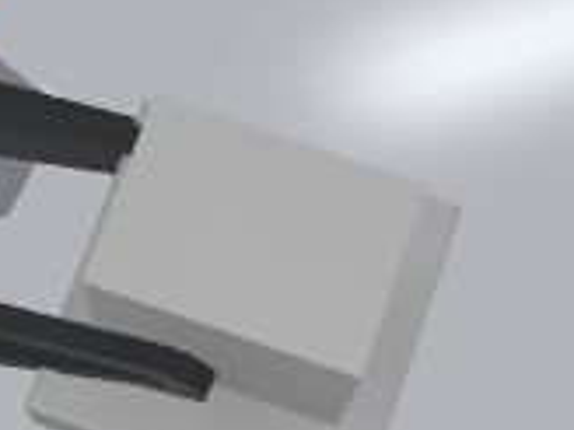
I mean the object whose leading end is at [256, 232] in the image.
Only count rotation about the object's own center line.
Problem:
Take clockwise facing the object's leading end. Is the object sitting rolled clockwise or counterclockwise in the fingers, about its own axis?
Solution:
counterclockwise
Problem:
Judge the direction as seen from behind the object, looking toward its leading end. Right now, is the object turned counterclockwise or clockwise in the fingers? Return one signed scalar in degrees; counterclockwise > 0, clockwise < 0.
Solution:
-5
